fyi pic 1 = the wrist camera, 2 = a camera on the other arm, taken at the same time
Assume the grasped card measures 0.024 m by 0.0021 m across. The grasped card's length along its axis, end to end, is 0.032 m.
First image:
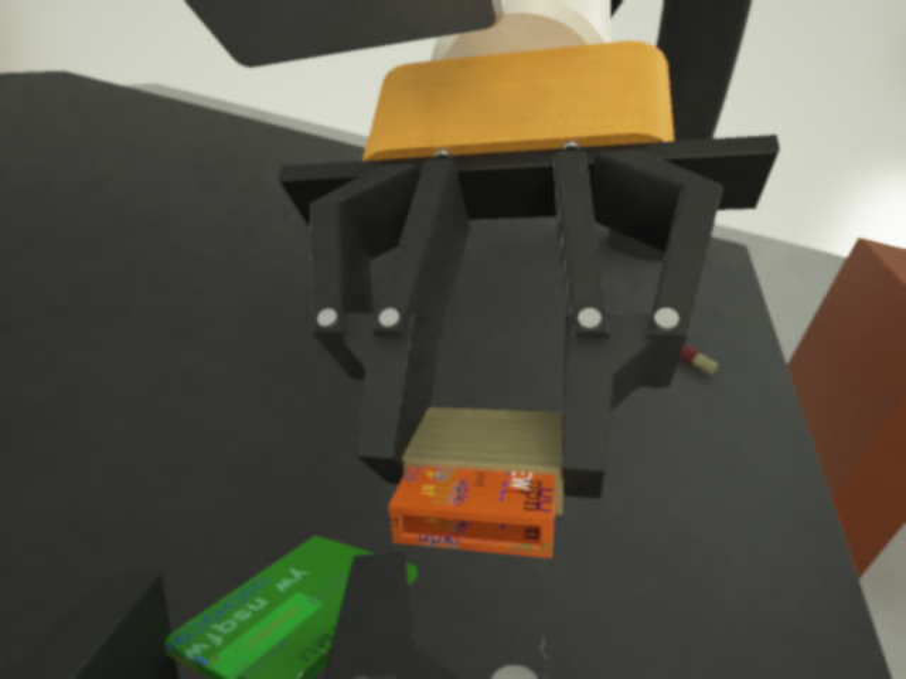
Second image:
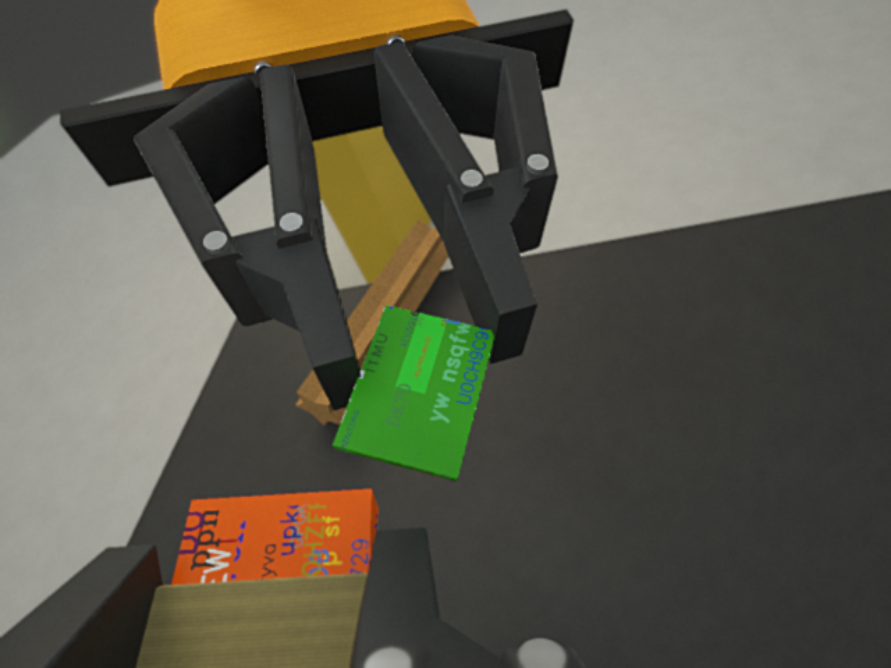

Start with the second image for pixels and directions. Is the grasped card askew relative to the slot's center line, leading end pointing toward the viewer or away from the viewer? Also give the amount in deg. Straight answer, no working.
away, 13°
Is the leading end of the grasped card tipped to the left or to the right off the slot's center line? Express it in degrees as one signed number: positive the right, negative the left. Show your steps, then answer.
Leading end at [394, 464]
30 mm back along its center line: [437, 327]
If it were straight, that would be at [395, 336]
The difference has a component of 38.3 px to the right
At about 4.64 px/mm, that's 38.3 / 4.64 = 8.3 mm
Its back end leans asin(8.3 / 30) = 16° that way, so its leading end points to the left
Final answer: -16
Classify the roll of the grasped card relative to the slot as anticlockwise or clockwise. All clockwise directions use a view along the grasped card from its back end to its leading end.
anticlockwise
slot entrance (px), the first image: [468, 531]
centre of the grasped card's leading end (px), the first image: [363, 554]
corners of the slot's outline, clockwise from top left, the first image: [400, 516], [538, 528], [539, 547], [403, 534]
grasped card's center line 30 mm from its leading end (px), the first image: [225, 665]
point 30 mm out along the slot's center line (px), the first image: [428, 676]
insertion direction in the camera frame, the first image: [0.21, -0.36, 0.91]
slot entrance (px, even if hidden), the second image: [288, 504]
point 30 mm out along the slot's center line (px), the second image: [306, 364]
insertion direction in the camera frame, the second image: [0.05, 0.79, -0.62]
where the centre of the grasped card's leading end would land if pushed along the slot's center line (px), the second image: [394, 500]
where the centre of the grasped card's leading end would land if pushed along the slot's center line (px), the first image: [376, 529]
